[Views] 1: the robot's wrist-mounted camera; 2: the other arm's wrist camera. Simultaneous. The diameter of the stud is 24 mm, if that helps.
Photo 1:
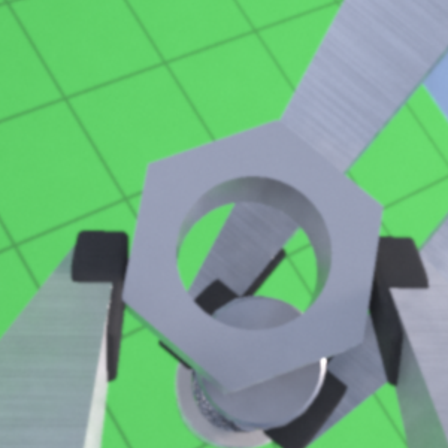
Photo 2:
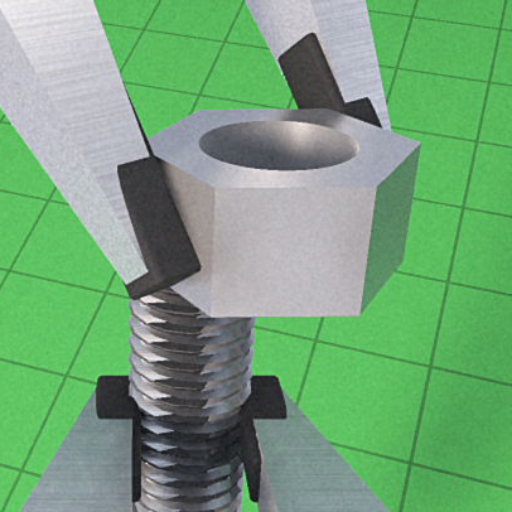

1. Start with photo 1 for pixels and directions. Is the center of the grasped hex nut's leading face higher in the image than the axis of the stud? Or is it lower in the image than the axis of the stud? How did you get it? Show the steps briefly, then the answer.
Leading end at (247, 270), stud at (260, 360)
Gap along the axis ≈ 1.7 mm
Pushed straight on, it lands at (246, 272)
Its miss has a component of 88.5 px toward the top of the picture
Scale that way ≈ 5.63 px/mm
Offset = 88.5 / 5.63 = 15.7 mm
=> higher
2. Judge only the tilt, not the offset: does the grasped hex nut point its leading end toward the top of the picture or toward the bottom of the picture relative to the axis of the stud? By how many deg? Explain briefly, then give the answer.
Leading end at (247, 270)
20 mm back along its center line: (254, 252)
If it were straight, that would be at (254, 250)
The difference has a component of 1.7 px toward the bottom of the picture
At about 6.19 px/mm, that's 1.7 / 6.19 = 0.3 mm
Its back end leans asin(0.3 / 20) = 1° that way, so its leading end points toward the top of the picture
=> 1 degree up
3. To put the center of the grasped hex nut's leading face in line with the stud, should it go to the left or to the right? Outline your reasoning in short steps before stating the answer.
Leading end at (247, 270), stud at (260, 360)
Gap along the axis ≈ 1.7 mm
Pushed straight on, it lands at (246, 272)
Its miss has a component of 13.8 px to the left
Scale that way ≈ 5.64 px/mm
Offset = 13.8 / 5.64 = 2.4 mm
=> right
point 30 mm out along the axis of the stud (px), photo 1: (274, 345)
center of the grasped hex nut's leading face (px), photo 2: (269, 263)
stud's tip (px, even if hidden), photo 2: (194, 246)
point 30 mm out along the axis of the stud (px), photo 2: (200, 75)
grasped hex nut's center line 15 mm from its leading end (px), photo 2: (275, 177)
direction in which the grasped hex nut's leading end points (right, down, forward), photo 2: [0.01, 0.85, 0.52]
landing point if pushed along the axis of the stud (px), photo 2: (268, 272)
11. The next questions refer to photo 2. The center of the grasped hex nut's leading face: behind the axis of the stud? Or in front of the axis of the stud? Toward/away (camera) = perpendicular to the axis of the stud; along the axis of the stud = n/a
in front
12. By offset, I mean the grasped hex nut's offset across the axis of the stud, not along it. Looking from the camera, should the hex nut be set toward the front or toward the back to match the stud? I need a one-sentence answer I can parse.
It should be set toward the back.
